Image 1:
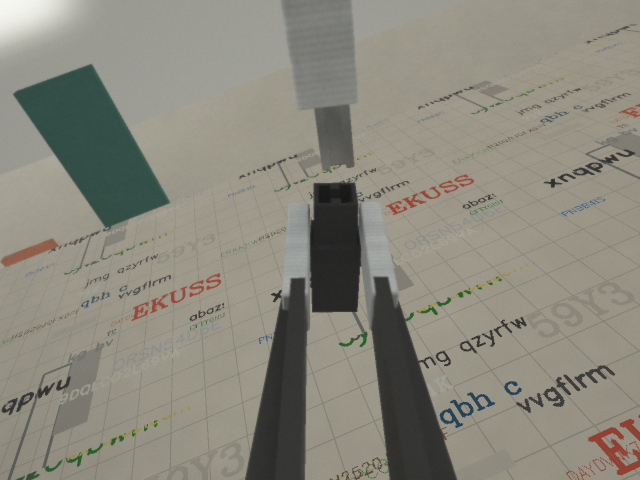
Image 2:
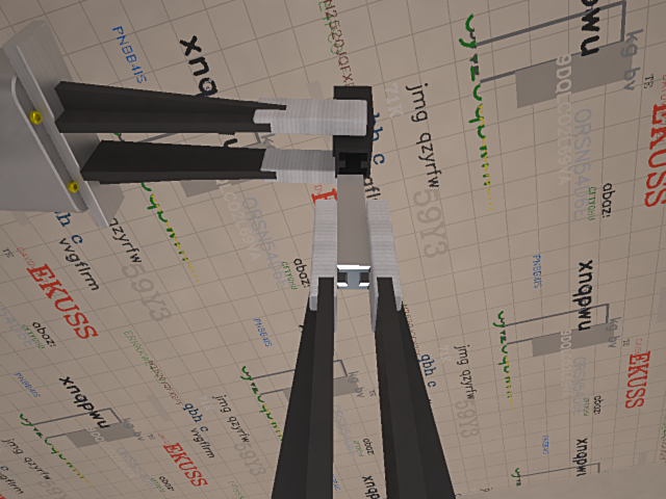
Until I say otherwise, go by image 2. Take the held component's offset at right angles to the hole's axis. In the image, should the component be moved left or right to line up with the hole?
Right
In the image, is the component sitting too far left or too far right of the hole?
Left
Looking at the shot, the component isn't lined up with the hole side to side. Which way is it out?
Left
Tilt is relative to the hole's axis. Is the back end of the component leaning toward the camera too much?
Yes
